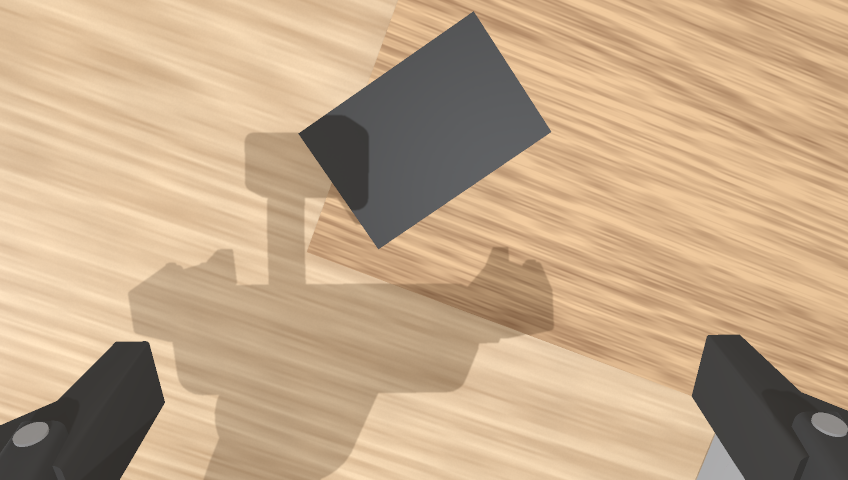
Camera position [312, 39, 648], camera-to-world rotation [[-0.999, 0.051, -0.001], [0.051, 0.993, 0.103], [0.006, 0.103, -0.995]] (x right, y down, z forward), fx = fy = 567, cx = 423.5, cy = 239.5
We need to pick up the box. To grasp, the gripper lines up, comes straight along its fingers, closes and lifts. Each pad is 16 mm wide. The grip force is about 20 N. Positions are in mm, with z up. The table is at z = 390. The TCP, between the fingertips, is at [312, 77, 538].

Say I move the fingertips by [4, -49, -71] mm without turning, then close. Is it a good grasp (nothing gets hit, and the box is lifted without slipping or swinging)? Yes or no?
Yes

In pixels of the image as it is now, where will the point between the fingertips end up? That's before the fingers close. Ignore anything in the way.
[405, 145]

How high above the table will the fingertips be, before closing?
77 mm

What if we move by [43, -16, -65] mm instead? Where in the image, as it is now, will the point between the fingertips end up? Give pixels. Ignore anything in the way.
[284, 257]

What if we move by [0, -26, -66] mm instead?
[421, 220]

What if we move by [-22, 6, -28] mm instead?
[517, 352]

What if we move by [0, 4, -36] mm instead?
[427, 340]
